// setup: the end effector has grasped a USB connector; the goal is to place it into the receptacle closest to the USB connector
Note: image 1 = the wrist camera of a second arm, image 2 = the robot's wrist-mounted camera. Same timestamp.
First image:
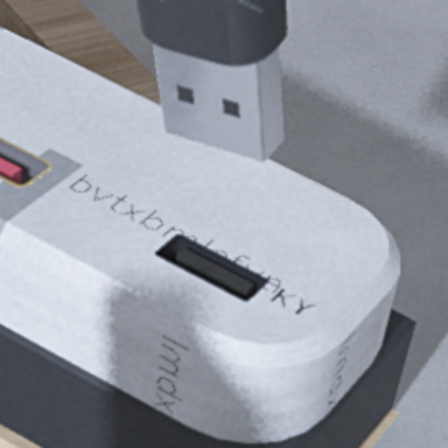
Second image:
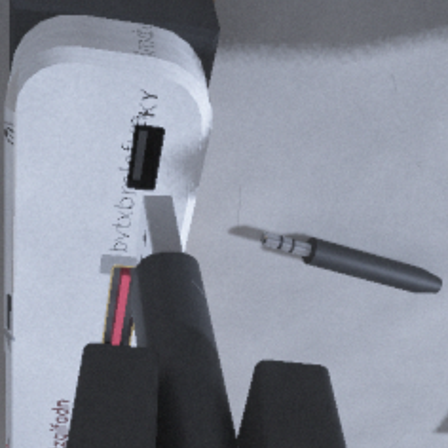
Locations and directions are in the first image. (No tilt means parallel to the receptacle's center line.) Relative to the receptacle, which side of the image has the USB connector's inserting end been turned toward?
Right
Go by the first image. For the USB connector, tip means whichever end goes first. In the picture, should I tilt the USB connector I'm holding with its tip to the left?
Yes
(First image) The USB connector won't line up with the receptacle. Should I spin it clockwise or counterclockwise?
Spin it 3° clockwise.
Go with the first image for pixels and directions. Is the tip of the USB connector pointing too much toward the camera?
No
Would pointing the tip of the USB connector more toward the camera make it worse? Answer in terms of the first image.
No
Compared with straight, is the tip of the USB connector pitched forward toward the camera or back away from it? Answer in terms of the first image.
The tip is pitched back away from the camera.
